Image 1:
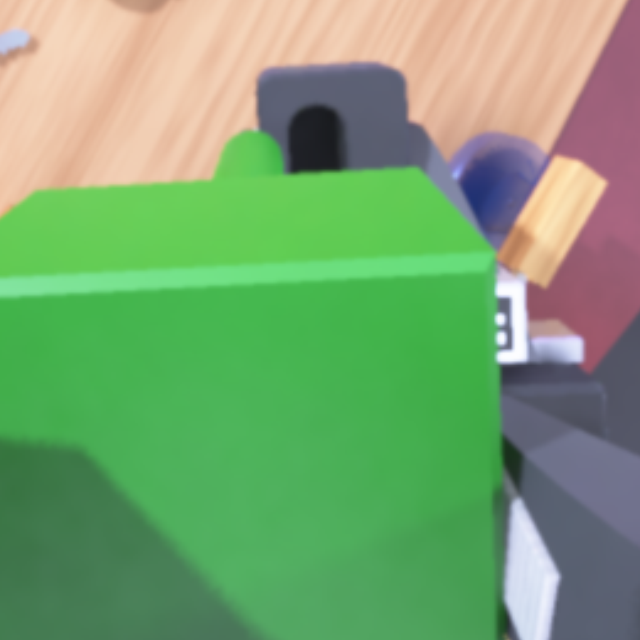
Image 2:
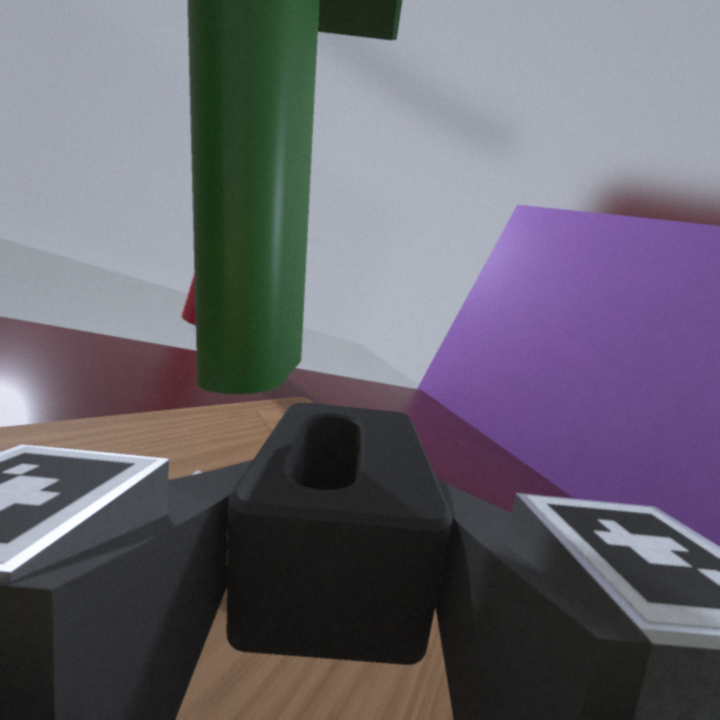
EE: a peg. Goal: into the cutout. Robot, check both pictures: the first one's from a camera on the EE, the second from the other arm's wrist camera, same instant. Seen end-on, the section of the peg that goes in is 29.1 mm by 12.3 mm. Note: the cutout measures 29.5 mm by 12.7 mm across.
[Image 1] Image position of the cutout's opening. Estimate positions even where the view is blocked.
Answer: [318, 172]
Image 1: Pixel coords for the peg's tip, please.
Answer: [254, 202]
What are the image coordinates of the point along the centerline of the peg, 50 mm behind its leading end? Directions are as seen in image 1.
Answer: [244, 300]
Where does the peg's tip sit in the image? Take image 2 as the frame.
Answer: [259, 368]
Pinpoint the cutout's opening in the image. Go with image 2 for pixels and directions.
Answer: [329, 442]
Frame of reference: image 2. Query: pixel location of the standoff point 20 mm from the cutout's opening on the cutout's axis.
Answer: [338, 345]
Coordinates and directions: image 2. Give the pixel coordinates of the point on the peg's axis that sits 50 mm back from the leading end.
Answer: [265, 45]
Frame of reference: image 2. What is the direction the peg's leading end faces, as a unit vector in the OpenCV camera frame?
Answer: [-0.09, 0.97, 0.21]
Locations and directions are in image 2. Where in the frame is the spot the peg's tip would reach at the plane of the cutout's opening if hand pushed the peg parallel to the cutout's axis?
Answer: [256, 440]
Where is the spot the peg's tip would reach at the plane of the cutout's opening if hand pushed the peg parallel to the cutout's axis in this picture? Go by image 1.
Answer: [254, 185]
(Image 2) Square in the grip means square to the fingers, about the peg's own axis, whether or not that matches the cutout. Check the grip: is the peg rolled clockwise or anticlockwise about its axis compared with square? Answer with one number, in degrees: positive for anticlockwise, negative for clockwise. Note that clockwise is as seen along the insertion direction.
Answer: 9
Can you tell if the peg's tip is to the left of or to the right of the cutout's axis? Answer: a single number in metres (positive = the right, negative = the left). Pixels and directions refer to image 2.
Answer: -0.014
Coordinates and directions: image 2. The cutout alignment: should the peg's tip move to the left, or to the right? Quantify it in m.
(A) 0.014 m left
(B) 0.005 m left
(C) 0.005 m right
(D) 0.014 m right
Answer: D
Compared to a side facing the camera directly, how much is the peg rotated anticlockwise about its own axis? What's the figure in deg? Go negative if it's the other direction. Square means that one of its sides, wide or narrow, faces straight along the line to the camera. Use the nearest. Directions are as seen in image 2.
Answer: -18
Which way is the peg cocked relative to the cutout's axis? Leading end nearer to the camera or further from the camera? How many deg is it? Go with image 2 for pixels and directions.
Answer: further, 1°
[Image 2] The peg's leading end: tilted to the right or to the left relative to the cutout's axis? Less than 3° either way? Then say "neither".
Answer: neither
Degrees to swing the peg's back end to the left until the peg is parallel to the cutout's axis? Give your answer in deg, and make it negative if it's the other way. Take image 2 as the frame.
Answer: -1
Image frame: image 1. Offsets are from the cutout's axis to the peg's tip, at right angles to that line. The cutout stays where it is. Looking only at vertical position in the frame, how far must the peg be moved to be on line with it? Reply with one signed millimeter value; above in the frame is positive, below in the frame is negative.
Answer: +3 mm
